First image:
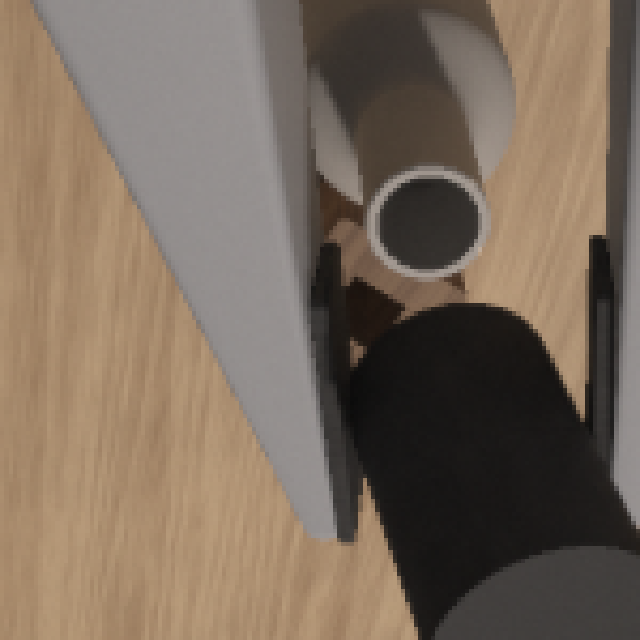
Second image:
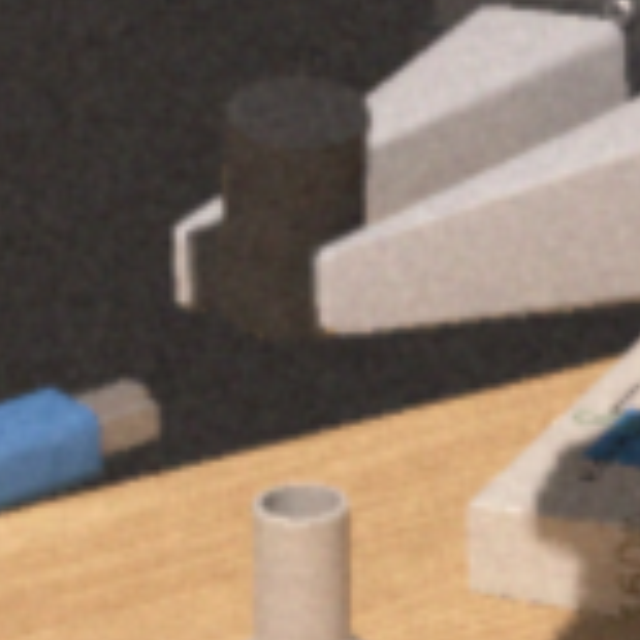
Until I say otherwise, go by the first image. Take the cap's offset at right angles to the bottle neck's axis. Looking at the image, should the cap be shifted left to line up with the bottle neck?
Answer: No

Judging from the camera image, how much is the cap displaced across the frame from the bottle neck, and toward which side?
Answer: 1 mm toward the left

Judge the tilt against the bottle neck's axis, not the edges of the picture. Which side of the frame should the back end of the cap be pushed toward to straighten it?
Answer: Left

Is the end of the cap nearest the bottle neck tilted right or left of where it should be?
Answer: left

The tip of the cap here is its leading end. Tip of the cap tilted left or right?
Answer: Left

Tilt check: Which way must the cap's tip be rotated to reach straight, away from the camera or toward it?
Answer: The tip must be rotated 6° away from the camera.

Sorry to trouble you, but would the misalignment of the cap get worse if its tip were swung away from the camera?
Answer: No
